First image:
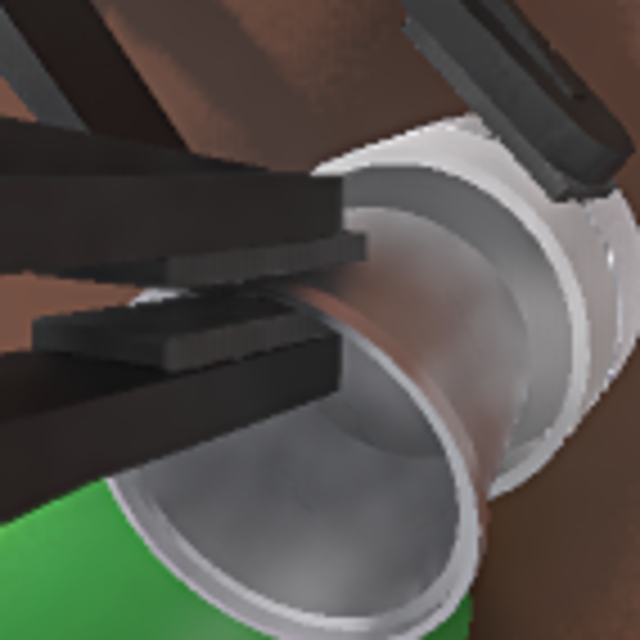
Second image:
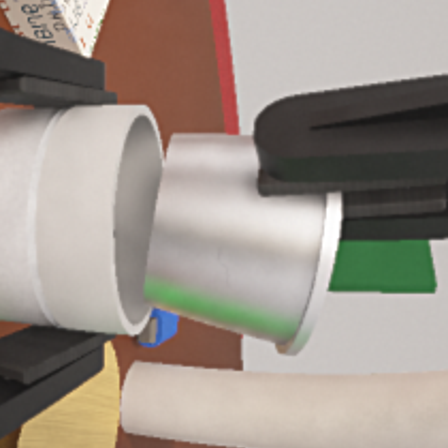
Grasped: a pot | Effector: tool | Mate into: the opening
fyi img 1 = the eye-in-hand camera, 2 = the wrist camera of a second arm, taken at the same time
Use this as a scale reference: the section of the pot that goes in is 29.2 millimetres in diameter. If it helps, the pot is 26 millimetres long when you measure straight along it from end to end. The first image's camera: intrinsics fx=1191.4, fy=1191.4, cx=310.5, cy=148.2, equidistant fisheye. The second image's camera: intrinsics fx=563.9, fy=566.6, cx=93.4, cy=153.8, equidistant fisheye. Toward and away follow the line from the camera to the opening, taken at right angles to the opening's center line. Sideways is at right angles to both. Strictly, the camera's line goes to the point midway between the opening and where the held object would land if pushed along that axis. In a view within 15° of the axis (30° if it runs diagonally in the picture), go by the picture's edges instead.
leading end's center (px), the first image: [395, 340]
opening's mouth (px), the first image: [406, 334]
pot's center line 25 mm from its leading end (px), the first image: [272, 476]
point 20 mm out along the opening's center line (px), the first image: [314, 398]
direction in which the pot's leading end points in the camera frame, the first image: [0.47, -0.34, 0.81]
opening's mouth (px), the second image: [143, 219]
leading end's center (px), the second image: [160, 219]
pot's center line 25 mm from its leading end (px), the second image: [304, 242]
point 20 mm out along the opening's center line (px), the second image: [261, 222]
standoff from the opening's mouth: 3 mm
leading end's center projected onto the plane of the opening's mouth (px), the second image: [143, 218]
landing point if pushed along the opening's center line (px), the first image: [407, 332]
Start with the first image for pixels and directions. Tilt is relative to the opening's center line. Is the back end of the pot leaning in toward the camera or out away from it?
away
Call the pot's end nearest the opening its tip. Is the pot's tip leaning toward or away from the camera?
It's leaning toward the camera.
